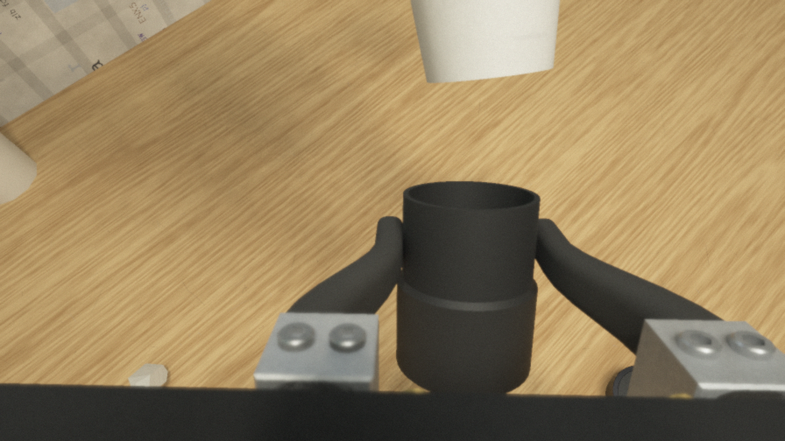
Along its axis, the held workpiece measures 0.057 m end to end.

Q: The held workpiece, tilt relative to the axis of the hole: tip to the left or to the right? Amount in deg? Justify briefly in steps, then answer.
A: Tip at (488, 74)
10 mm back along its center line: (486, 33)
If it were straight, that would be at (490, 33)
The difference has a component of 4.6 px to the left
At about 4.02 px/mm, that's 4.6 / 4.02 = 1.1 mm
Its back end leans asin(1.1 / 10) = 6° that way, so its tip points to the right
Final answer: Right, 6 degrees
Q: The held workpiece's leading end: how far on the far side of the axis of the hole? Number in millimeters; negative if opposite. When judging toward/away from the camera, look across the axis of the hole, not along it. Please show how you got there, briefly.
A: Tip at (488, 74), hole at (470, 193)
Gap along the axis ≈ 31.3 mm
Pushed straight in, it lands at (481, 193)
Its miss has a component of 1.3 px further from the camera
Scale that way ≈ 0.77 px/mm
Offset = 1.3 / 0.77 = 1.7 mm
Final answer: 1.7
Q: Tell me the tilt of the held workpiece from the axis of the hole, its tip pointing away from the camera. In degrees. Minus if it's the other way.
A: 4
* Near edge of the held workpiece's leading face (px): (489, 78)
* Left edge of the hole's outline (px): (408, 191)
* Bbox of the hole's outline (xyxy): [408, 182, 534, 209]
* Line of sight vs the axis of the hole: 78 degrees
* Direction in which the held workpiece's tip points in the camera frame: [0.12, 0.94, 0.32]
